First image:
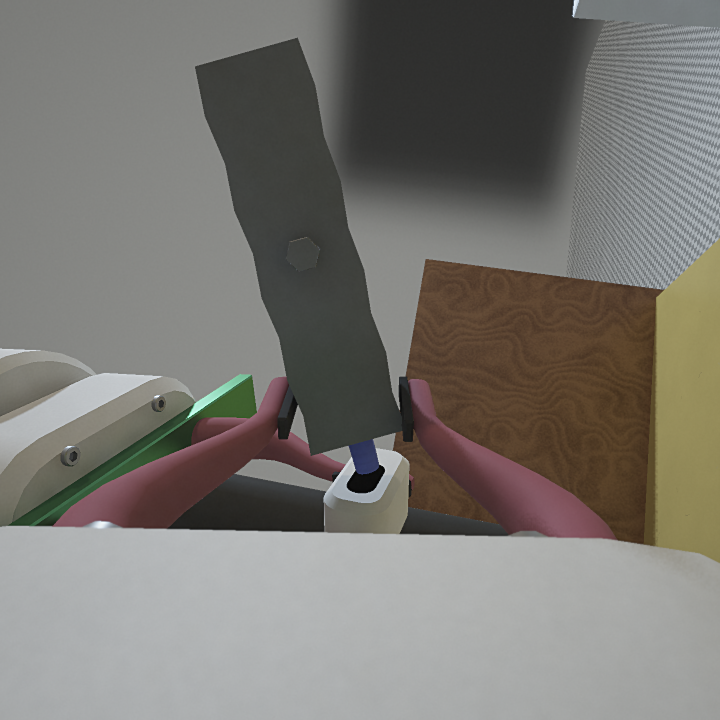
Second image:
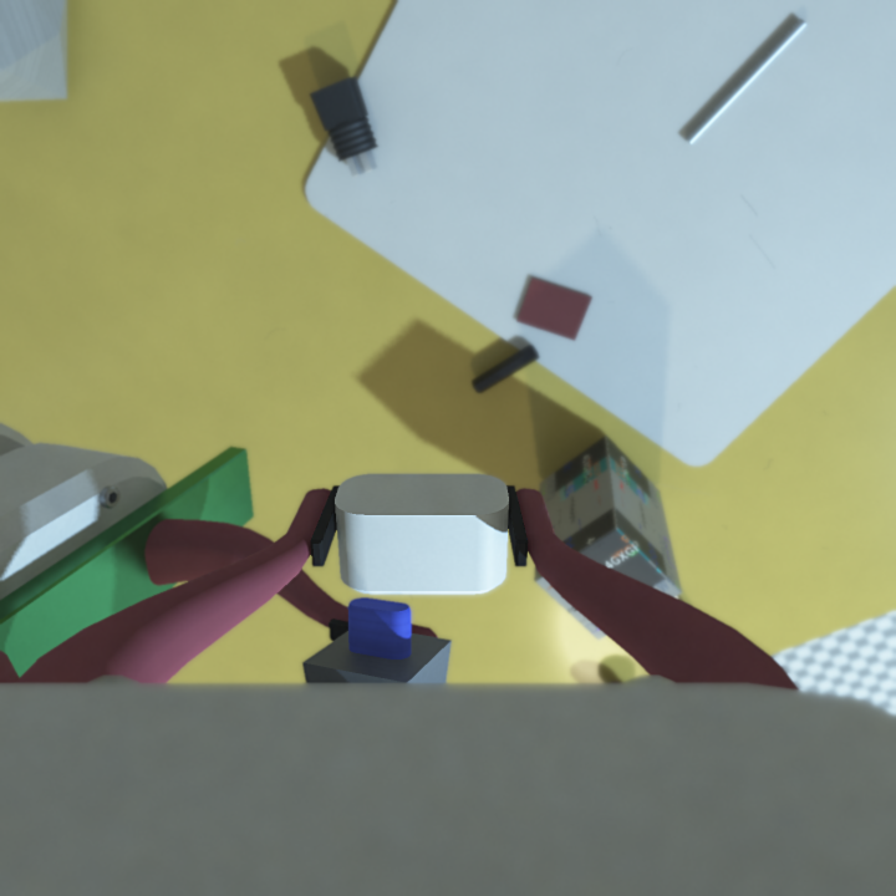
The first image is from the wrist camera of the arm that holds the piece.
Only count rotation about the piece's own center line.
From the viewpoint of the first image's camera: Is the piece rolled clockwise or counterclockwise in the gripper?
counterclockwise
